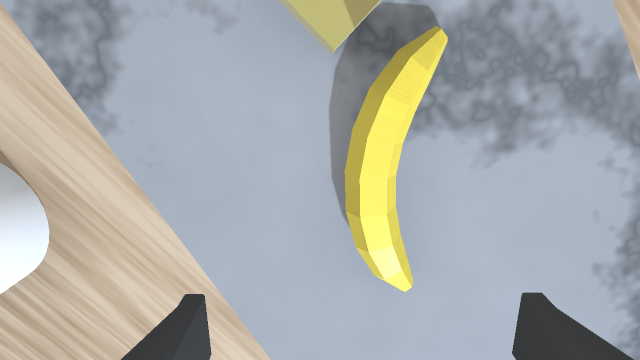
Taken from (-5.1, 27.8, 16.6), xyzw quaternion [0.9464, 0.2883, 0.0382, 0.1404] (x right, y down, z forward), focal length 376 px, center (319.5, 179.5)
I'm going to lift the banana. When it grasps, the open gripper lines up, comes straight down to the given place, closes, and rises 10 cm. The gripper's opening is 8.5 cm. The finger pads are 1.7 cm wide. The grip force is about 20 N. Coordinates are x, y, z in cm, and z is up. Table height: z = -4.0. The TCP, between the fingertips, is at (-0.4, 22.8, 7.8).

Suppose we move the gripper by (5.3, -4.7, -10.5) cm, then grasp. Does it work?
No.
